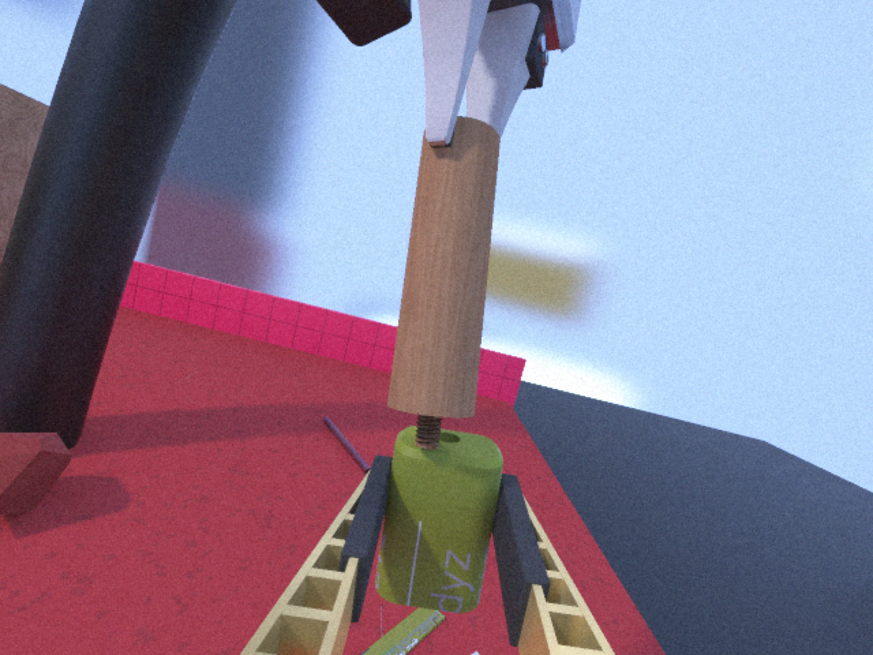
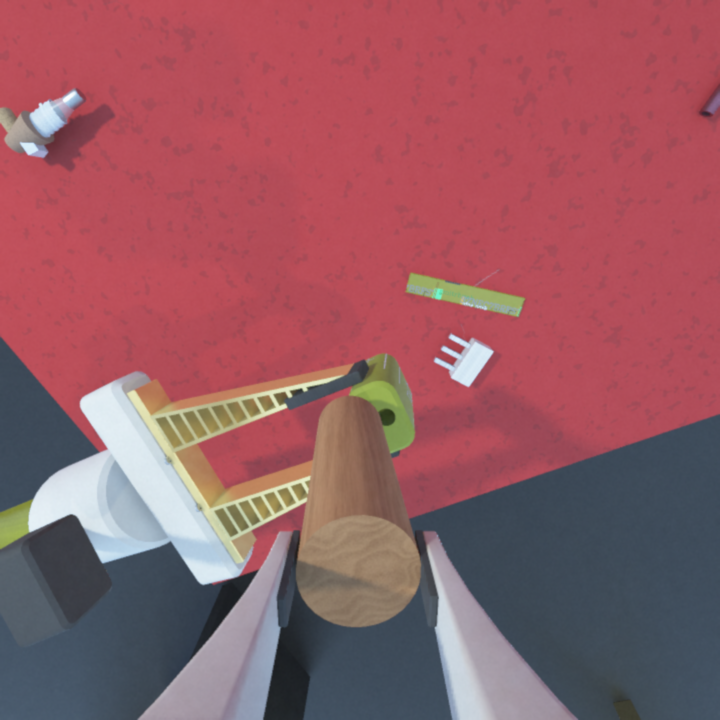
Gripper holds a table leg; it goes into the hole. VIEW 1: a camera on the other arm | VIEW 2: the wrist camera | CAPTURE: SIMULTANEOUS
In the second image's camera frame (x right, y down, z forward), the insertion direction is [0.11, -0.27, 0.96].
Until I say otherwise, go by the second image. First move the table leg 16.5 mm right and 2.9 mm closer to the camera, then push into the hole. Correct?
Not yet. Tilt the table leg's back end 7.4° left and 7.7° farther from the camera, pivoting on its tip. Then make that move, and guide it straight in.
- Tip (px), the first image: x=426, y=445
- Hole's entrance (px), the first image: x=448, y=437
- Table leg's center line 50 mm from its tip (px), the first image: x=444, y=285
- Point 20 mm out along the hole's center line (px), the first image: x=456, y=381
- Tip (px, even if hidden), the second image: x=349, y=417
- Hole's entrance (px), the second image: x=386, y=417
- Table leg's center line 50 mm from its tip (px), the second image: x=352, y=466
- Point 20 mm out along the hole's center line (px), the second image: x=384, y=437
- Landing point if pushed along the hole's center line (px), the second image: x=350, y=415
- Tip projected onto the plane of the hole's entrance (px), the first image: x=425, y=453
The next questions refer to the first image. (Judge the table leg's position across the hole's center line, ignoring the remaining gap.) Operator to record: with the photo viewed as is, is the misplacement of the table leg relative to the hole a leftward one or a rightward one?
Leftward
